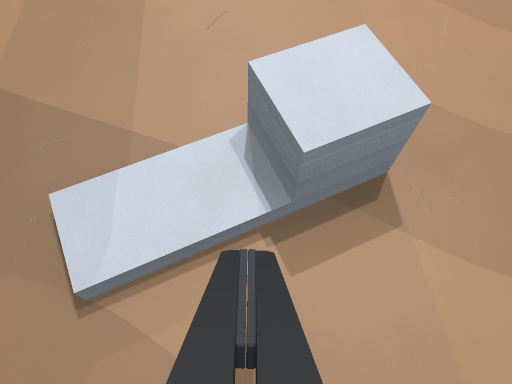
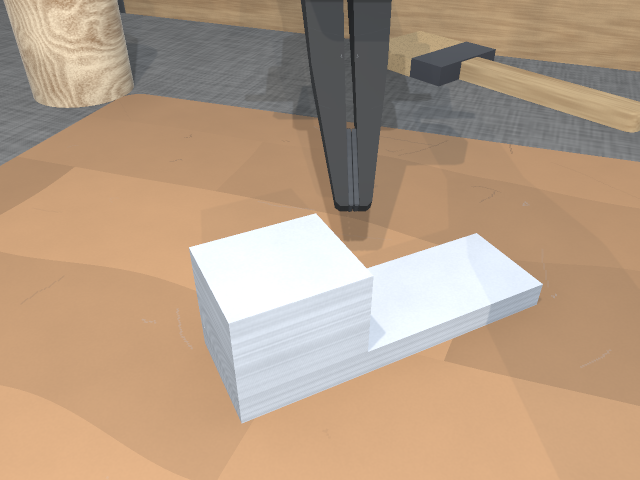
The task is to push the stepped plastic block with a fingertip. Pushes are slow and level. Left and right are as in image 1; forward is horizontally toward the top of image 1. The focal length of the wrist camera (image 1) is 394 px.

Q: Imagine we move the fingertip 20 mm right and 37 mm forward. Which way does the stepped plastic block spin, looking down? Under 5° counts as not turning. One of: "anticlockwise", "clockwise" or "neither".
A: anticlockwise

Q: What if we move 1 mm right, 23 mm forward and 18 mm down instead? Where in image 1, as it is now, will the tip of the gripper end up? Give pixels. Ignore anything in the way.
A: [252, 206]

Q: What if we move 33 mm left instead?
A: [116, 258]
